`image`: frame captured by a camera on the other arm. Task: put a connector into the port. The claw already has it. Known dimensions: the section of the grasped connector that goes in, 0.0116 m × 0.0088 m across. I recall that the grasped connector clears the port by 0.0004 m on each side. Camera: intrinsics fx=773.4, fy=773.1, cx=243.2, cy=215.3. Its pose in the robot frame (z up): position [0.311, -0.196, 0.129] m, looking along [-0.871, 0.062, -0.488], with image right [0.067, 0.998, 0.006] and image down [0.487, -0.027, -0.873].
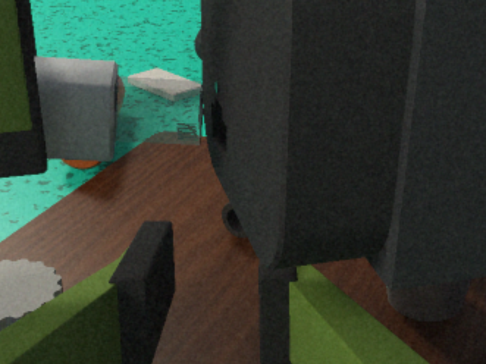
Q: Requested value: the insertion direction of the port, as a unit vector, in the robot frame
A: [-0.18, 0.98, 0.00]
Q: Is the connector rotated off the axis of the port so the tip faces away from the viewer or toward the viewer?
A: toward
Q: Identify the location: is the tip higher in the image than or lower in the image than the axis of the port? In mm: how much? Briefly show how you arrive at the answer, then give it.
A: Tip at x=200, y=115, port at x=218, y=132
Gap along the axis ≈ 3.3 mm
Pushed straight in, it lands at x=218, y=113
Its miss has a component of 18.8 px toward the top of the picture
Scale that way ≈ 5.57 px/mm
Offset = 18.8 / 5.57 = 3.4 mm
So: higher, 3.4 mm
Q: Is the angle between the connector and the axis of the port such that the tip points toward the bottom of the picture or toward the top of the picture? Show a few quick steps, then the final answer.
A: Tip at x=200, y=115
20 mm back along its center line: x=86, y=109
If it were straight, that would be at x=87, y=125
The difference has a component of 16.2 px toward the top of the picture
At about 5.8 px/mm, that's 16.2 / 5.8 = 2.8 mm
Its back end leans asin(2.8 / 20) = 8° that way, so its tip points toward the bottom of the picture
So: down
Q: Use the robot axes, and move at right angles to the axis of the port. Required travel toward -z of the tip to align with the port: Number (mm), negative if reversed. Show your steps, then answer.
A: Move toward the bottom of the picture ≈ 3.4 mm, along [0.38, 0.07, -0.92]
Move away from the viewer ≈ 1.4 mm, along [-0.91, -0.16, -0.39]
z: 3.4 × -0.92 + 1.4 × -0.39 = -3.7 mm
So: 3.7
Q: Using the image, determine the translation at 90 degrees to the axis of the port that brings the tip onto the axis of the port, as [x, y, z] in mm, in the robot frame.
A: [0.0, 0.0, -3.6]
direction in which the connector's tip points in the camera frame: [0.99, 0.04, 0.13]
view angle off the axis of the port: 79°
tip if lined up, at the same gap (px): x=201, y=134
